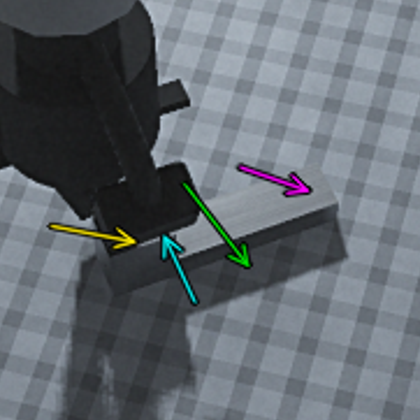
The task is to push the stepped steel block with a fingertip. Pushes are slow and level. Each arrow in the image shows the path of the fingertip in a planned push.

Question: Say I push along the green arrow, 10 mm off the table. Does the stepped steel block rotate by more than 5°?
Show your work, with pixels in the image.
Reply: The push goes from (184, 183) to (247, 265).
In the image, it goes mostly down.
The center of mass is at (192, 231).
The push's line passes right of the center of mass.
Pushing down, right of the center of mass, turns it clockwise.
Answer: Yes
